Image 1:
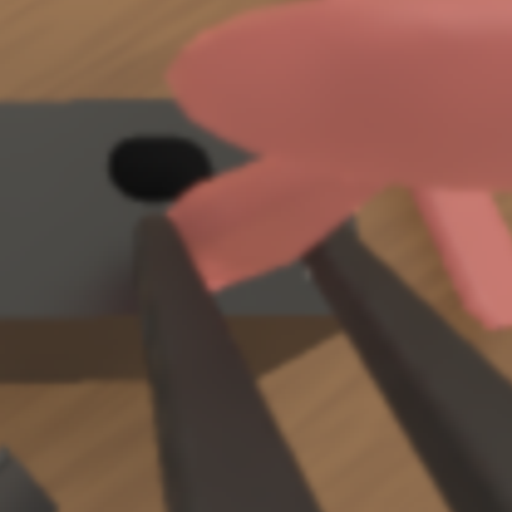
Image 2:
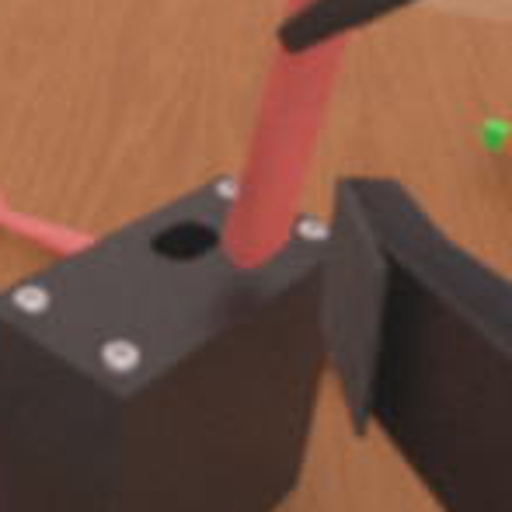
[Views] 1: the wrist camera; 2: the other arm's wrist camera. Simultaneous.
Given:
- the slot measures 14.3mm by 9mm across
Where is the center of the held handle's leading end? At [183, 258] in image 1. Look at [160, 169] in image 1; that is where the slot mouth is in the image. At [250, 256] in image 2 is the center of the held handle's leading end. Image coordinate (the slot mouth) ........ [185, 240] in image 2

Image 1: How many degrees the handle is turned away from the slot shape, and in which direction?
11° clockwise
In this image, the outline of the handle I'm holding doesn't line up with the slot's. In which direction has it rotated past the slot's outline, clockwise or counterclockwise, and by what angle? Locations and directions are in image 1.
Clockwise, 11°.
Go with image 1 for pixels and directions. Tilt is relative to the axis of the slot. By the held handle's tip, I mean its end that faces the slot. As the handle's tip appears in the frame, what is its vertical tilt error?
Tip tilted up
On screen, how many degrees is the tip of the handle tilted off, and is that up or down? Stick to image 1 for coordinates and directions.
9°, up
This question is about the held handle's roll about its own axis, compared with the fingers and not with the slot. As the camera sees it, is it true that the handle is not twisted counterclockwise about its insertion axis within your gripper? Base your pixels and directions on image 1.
Yes
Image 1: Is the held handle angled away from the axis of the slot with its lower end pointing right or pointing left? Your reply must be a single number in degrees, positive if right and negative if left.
8
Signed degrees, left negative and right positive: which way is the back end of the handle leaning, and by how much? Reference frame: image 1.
-8°
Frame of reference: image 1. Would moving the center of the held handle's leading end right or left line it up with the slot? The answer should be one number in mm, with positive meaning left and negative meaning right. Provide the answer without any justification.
1
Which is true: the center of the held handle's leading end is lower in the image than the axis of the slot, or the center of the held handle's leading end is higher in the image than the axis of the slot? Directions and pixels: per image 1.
Lower
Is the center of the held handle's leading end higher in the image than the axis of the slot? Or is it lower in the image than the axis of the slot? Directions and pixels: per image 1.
Lower
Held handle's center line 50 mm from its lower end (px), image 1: [242, 223]
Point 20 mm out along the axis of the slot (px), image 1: [195, 123]
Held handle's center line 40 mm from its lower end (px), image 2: [307, 54]
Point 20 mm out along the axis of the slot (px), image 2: [202, 134]
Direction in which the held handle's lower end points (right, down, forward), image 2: [-0.16, 0.83, 0.53]
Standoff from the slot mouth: 3 mm
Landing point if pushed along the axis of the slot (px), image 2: [247, 272]
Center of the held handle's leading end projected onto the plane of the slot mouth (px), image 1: [177, 263]
